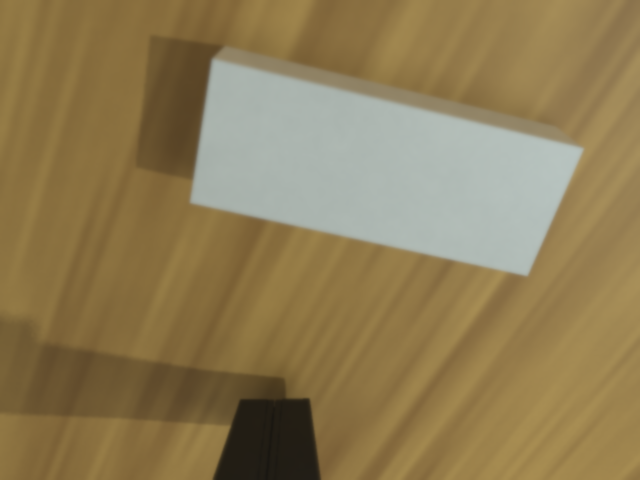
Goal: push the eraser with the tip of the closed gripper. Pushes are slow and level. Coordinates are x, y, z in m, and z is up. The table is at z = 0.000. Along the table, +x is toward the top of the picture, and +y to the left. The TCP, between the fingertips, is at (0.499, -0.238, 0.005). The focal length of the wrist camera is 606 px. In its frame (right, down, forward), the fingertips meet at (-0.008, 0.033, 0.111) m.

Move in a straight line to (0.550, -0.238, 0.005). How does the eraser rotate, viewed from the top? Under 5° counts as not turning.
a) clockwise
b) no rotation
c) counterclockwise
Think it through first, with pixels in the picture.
The push goes from (276, 423) to (269, 151).
In the picture, it goes mostly up.
The center of mass is at (379, 163).
The push's line passes left of the center of mass.
Pushing up, left of the center of mass, turns it clockwise.
Answer: a
